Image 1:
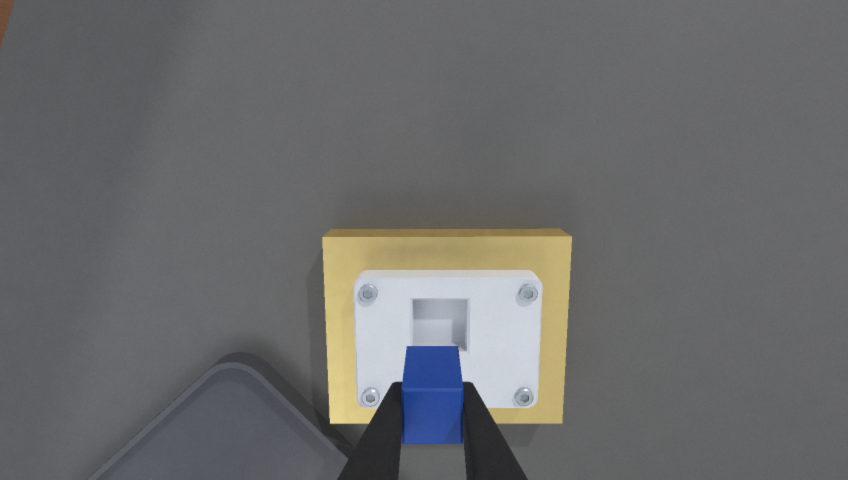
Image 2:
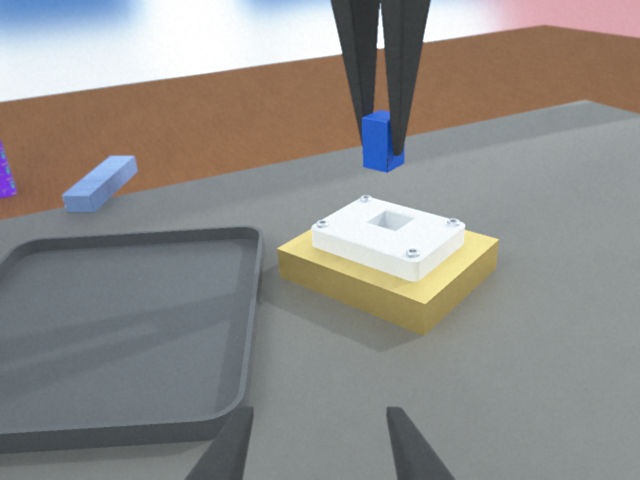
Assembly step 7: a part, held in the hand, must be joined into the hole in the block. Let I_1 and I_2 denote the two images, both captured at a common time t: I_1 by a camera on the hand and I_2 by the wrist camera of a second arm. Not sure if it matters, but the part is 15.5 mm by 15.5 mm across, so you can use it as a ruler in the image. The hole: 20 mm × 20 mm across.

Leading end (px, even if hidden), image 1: (432,369)
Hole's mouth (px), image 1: (439,326)
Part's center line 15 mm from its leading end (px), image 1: (432,393)
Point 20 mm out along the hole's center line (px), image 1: (440,348)
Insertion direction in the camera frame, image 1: [0.00, -0.18, 0.98]
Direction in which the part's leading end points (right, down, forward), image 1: [0.00, -0.19, 0.98]
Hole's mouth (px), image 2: (390,219)
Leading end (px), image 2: (383,166)
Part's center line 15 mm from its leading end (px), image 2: (383,138)
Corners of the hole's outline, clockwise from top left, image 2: (364,221), (385,208), (415,216), (395,230)
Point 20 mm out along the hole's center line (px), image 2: (390,185)
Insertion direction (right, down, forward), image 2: [0.05, 0.88, 0.46]
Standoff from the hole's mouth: 31 mm
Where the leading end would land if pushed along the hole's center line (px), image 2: (383,219)
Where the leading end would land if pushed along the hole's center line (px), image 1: (432,331)
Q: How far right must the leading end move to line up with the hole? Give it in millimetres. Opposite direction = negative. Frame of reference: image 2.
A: 3
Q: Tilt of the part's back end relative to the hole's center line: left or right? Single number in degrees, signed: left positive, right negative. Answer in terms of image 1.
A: 0
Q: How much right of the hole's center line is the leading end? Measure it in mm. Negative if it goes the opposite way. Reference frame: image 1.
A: -3
